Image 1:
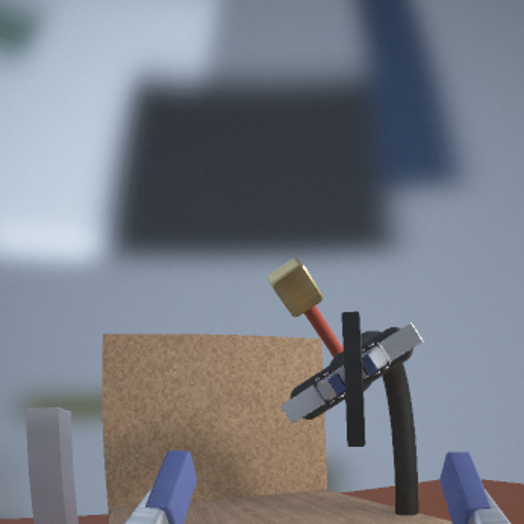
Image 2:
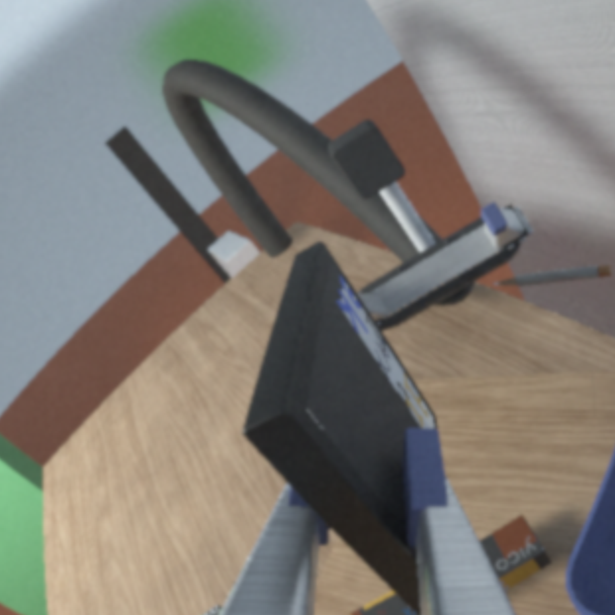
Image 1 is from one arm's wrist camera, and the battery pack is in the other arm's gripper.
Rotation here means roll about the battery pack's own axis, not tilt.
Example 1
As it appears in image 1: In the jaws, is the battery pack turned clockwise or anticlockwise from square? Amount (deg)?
Clockwise, 30 degrees

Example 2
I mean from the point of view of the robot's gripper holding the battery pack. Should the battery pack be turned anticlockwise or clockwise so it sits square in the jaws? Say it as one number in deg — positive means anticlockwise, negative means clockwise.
-30

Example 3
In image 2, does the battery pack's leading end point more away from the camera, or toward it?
Away

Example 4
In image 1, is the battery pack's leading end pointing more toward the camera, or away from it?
Toward
